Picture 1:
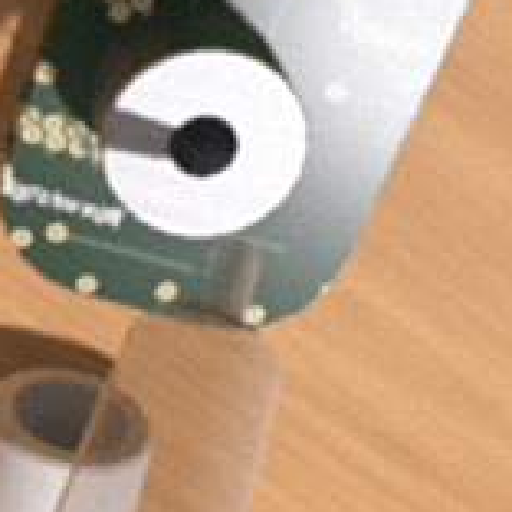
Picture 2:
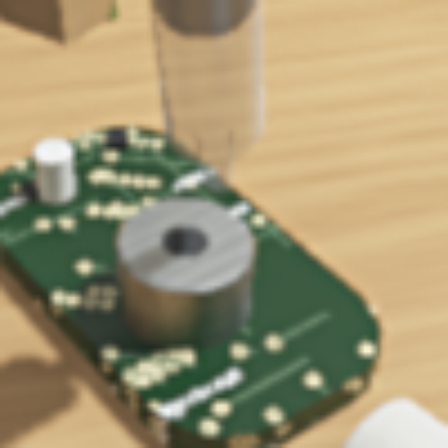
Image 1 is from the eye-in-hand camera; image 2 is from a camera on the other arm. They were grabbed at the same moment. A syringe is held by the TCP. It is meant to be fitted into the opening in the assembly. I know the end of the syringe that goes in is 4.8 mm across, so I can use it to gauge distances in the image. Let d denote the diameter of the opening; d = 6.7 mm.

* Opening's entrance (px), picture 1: (204, 146)
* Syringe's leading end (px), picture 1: (236, 255)
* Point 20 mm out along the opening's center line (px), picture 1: (240, 255)
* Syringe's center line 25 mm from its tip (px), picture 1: (166, 468)
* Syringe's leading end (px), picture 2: (218, 178)
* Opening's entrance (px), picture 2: (185, 241)
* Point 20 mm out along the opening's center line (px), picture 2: (188, 126)
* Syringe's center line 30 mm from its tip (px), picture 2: (208, 46)
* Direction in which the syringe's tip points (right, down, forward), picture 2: [0.11, 0.52, 0.85]
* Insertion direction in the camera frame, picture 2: [0.02, 0.80, 0.61]
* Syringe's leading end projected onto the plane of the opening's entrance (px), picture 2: (215, 249)
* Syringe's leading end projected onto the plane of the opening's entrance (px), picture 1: (214, 187)
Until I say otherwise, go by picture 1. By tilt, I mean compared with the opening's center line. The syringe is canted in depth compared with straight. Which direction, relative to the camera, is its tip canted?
Toward the camera
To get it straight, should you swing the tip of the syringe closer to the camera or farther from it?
farther
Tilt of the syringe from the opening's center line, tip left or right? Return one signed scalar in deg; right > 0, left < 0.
22
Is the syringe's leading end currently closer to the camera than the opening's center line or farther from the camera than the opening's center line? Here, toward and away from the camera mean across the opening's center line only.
Farther
